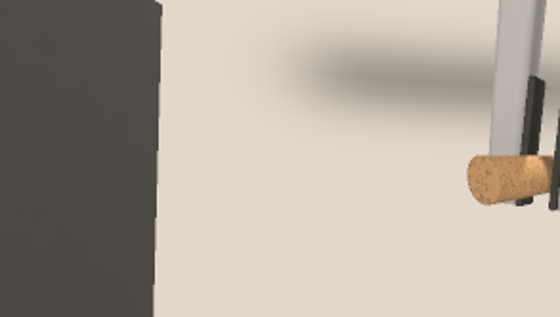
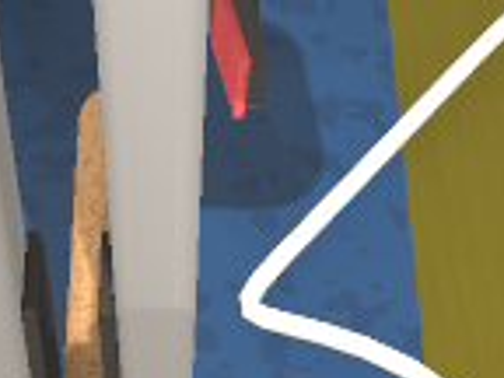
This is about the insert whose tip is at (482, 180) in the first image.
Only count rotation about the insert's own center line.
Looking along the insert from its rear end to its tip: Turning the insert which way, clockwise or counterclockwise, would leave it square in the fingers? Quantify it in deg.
Counterclockwise, 20°
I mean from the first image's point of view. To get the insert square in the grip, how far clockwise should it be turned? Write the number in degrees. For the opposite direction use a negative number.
+20
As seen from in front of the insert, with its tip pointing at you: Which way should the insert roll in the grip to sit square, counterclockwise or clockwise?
Clockwise
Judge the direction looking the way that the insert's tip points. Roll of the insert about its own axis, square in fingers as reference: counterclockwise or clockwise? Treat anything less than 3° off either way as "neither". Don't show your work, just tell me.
Clockwise
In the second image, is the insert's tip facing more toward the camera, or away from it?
Away
